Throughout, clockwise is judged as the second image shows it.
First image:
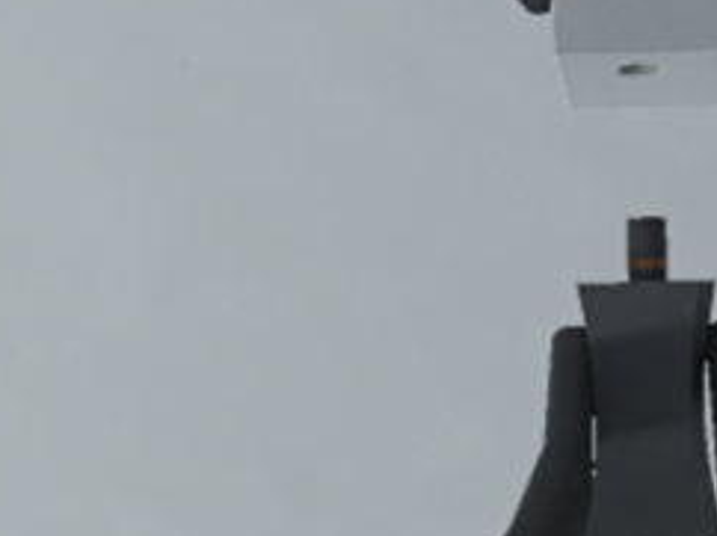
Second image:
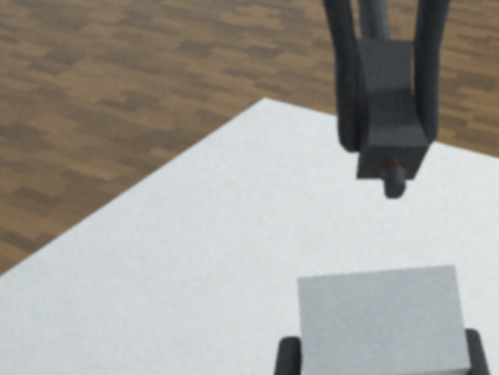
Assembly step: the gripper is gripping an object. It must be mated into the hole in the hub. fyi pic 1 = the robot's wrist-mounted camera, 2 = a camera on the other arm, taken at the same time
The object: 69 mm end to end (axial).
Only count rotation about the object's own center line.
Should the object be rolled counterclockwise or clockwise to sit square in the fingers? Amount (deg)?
Counterclockwise, 10°
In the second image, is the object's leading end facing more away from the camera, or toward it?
Toward
